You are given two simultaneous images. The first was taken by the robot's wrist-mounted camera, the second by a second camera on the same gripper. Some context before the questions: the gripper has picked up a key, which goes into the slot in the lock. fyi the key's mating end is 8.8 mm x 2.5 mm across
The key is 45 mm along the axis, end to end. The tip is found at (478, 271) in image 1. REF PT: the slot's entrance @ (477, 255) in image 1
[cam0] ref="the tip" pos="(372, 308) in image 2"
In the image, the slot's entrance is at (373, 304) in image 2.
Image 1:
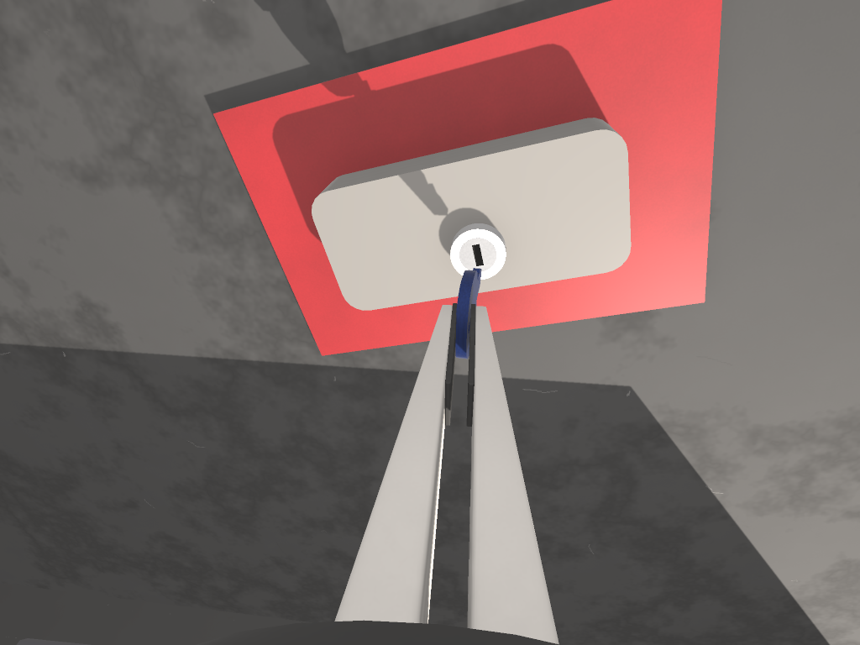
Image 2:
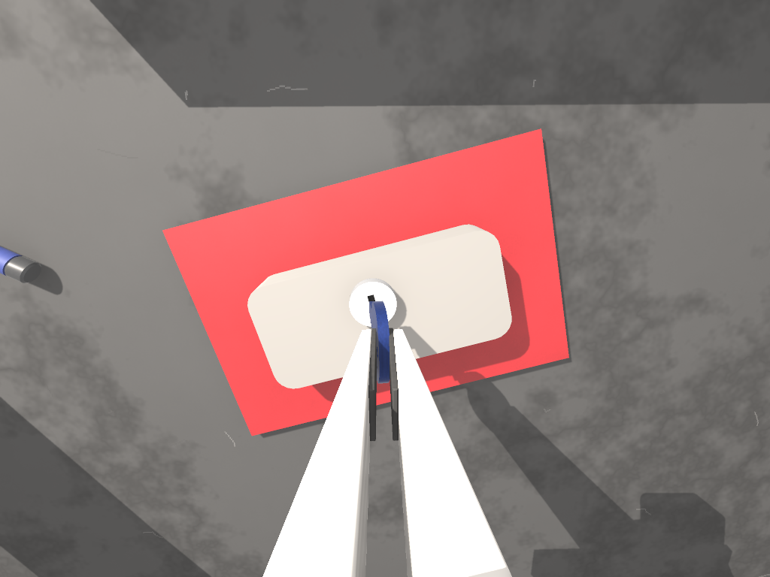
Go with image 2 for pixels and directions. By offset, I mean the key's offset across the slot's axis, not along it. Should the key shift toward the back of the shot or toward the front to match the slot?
Toward the back
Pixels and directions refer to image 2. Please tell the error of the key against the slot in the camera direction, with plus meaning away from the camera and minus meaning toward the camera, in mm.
-1.9 mm
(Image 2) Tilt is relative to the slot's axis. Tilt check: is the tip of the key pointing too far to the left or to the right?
left
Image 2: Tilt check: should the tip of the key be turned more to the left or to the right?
right
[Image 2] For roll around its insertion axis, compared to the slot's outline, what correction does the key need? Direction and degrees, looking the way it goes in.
Counterclockwise 14°
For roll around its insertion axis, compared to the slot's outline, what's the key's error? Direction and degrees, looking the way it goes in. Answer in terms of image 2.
Clockwise 14°
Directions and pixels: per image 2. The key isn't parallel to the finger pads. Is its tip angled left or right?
left
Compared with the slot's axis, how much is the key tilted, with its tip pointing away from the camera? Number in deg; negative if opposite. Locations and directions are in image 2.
-1
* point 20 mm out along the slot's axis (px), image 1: (476, 278)
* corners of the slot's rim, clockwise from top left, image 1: (471, 245), (479, 243), (483, 265), (476, 266)
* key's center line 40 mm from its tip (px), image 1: (463, 326)
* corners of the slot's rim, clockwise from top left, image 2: (367, 296), (373, 294), (378, 312), (372, 314)
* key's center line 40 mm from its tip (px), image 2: (382, 351)
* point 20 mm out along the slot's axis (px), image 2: (373, 320)
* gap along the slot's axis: 10.5 mm
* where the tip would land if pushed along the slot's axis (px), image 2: (371, 300)
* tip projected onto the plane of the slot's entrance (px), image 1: (478, 259)
